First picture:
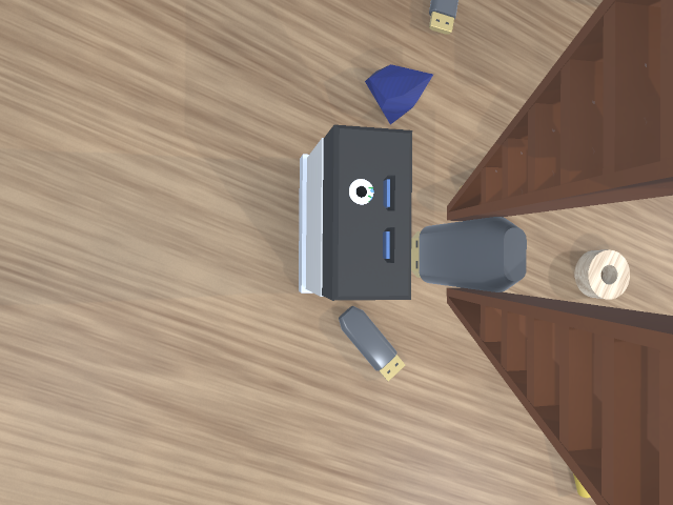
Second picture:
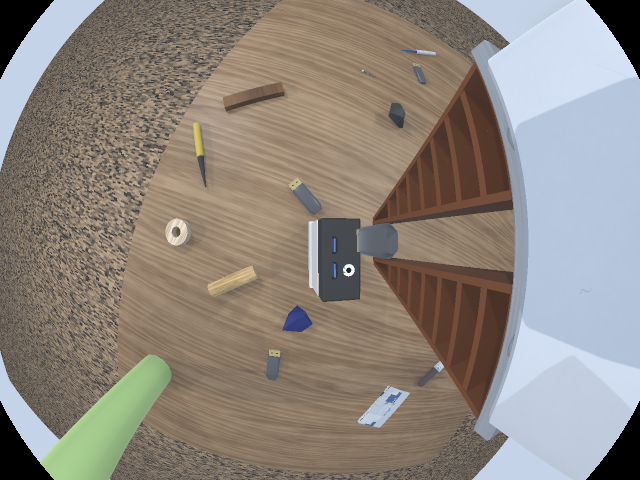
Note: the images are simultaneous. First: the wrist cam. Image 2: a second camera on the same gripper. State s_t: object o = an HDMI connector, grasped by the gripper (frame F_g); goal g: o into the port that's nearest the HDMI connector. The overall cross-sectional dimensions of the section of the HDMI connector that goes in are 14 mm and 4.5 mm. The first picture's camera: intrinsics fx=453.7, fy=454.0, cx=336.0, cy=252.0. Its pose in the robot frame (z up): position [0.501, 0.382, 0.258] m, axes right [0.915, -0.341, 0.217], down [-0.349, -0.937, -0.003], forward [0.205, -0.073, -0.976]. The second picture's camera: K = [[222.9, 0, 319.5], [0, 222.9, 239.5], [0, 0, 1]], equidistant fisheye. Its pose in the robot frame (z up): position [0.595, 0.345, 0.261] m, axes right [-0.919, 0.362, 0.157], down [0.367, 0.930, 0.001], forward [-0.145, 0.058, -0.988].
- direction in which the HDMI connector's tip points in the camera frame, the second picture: [-0.12, 0.00, 0.99]
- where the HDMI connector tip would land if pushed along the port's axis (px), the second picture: (342, 240)
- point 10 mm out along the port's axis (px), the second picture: (337, 245)
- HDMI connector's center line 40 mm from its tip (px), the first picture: (494, 254)
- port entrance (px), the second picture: (335, 245)
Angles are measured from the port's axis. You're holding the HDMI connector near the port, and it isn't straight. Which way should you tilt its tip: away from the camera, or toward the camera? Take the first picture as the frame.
away
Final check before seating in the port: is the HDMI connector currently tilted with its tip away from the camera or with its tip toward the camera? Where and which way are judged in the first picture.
It is tilted with its tip 2° toward the camera.
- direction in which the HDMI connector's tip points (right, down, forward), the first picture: [-0.25, 0.00, 0.97]
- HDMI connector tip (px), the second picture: (360, 240)
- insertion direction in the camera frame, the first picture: [-0.22, 0.00, 0.98]
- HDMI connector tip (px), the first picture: (417, 254)
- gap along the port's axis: 45 mm
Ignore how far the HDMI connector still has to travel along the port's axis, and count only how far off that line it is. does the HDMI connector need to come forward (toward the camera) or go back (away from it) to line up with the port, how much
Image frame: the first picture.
back, 6 mm
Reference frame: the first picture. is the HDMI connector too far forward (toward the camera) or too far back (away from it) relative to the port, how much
too far forward, 6 mm
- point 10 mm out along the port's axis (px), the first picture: (397, 244)
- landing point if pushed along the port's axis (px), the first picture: (374, 254)
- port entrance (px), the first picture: (388, 245)
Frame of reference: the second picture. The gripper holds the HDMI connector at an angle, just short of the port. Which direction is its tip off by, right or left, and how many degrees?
Right, 2 degrees
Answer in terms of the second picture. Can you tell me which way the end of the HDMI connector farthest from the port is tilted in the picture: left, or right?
Left
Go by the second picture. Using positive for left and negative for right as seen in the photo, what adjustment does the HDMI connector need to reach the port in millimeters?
+6 mm
